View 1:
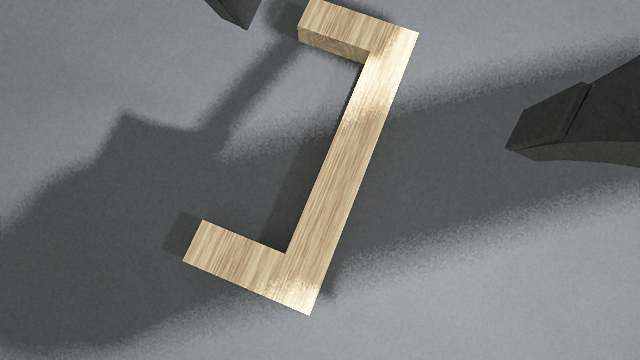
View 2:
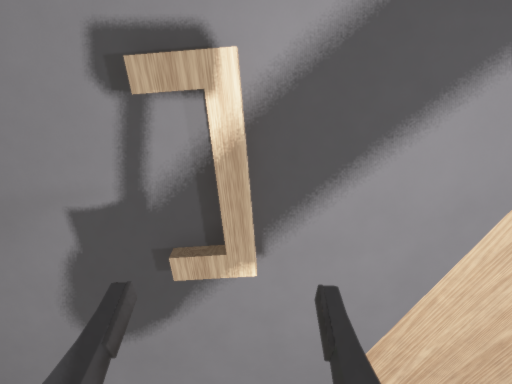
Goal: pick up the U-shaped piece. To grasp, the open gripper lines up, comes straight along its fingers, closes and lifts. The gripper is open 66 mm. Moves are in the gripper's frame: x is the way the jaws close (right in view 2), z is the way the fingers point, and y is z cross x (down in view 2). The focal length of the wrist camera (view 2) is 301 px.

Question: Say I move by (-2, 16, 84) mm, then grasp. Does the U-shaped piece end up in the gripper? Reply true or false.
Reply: false

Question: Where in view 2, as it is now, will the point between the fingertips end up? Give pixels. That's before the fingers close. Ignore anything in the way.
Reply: (236, 187)

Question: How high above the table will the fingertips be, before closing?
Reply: 17 mm
